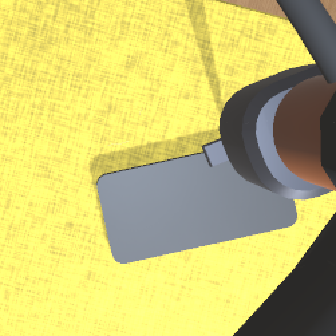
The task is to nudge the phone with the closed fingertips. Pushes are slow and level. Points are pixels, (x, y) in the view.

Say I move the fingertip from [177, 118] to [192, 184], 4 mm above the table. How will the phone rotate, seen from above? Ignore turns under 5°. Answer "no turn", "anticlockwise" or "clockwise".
no turn

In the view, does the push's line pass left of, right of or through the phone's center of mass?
Through it

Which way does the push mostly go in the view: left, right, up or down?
down
